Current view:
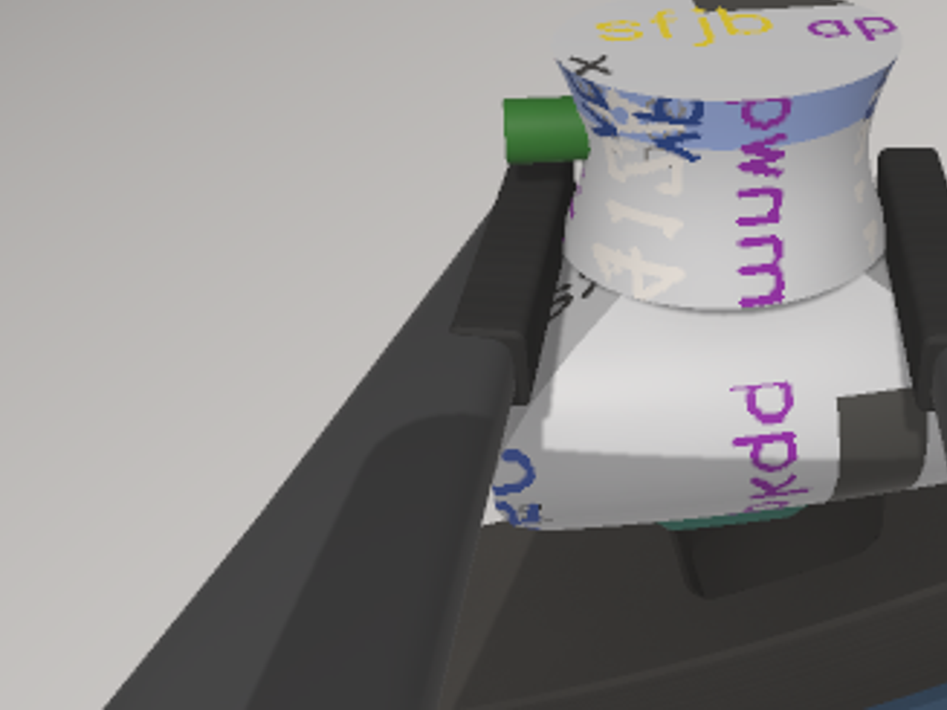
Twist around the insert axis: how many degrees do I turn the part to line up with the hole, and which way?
7°, clockwise
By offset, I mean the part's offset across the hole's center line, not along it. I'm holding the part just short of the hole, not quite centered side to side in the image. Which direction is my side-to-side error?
Leftward.
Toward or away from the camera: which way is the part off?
Toward the camera
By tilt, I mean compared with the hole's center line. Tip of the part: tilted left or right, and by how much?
Left by 21°
